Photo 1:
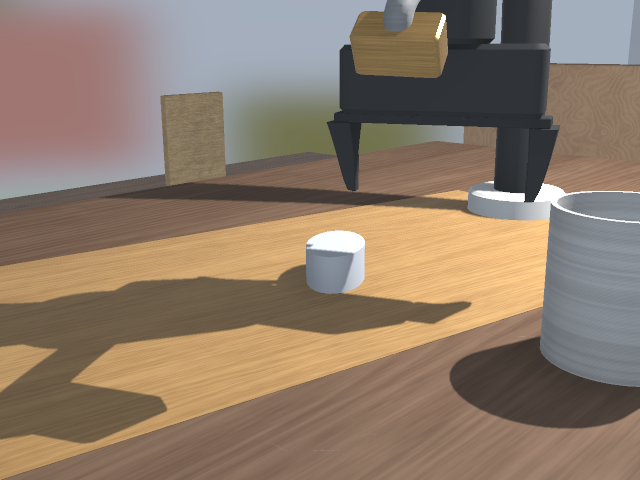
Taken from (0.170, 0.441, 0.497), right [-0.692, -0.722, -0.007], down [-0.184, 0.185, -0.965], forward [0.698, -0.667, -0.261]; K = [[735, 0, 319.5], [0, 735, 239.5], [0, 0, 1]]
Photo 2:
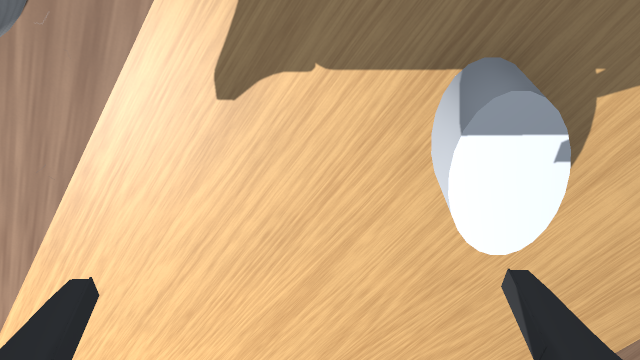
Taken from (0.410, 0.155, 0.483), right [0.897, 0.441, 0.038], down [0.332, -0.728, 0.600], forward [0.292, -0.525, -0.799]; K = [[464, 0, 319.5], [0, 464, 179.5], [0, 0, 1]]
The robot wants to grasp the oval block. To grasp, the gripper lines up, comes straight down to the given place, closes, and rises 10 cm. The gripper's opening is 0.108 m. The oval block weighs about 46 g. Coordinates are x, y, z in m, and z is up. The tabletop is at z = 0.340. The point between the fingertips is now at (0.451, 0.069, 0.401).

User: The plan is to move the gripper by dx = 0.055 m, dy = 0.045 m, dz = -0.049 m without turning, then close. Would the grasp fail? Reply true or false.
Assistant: false

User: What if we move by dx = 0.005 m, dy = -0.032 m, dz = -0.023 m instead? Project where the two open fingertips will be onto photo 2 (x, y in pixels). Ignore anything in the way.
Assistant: (117, 293) and (432, 286)

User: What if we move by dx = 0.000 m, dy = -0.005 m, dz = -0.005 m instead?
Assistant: (98, 283) and (485, 275)

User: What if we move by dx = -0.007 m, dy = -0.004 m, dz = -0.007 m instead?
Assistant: (75, 269) and (467, 261)

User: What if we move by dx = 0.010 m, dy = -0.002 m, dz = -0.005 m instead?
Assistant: (138, 287) and (521, 279)

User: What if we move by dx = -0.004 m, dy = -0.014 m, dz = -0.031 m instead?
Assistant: (108, 236) and (435, 230)

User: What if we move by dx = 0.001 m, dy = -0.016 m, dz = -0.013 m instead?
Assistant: (105, 285) and (459, 278)
